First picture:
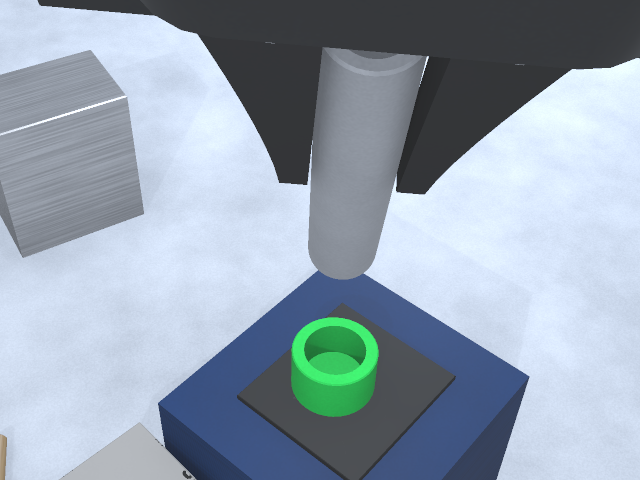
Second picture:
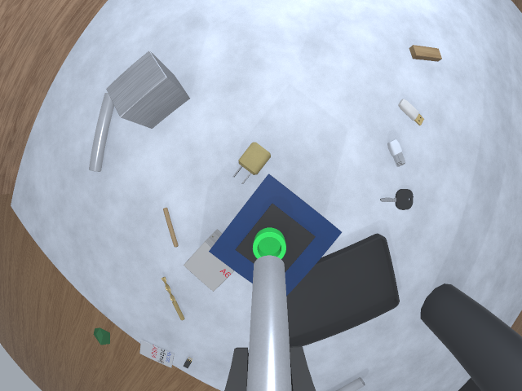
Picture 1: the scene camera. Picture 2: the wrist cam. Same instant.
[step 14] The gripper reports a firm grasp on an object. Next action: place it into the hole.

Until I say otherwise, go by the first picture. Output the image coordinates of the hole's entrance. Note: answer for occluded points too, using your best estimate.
[335, 349]
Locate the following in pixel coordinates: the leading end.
[342, 246]
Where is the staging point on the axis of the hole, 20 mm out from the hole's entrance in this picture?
[338, 307]
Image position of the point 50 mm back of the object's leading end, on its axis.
[353, 172]
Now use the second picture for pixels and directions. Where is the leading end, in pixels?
[269, 266]
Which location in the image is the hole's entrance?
[269, 248]
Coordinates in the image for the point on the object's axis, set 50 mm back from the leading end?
[269, 338]
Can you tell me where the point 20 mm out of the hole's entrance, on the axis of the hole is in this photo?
[269, 256]
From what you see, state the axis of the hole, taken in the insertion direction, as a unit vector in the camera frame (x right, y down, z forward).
[0.04, -0.09, 1.00]
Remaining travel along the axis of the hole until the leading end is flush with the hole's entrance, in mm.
42.9 mm
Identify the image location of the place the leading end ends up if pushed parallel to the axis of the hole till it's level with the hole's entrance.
[269, 246]
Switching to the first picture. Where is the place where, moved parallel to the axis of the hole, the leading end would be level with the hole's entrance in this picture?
[335, 344]
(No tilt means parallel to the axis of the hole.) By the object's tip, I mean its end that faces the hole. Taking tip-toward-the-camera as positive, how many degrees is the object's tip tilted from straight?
-25 degrees
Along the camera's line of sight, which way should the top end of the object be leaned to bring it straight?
Away from the camera
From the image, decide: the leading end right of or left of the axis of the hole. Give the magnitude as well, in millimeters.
0.0 mm
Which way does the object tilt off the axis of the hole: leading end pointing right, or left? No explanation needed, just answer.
Left
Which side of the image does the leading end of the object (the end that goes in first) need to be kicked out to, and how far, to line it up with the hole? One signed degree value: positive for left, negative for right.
-2°
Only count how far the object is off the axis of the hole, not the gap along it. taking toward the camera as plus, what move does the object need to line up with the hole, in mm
+2.1 mm
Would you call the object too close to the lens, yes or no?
No
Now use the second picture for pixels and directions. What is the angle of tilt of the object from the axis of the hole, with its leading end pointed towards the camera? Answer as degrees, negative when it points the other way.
25
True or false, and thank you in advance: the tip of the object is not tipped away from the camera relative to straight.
True
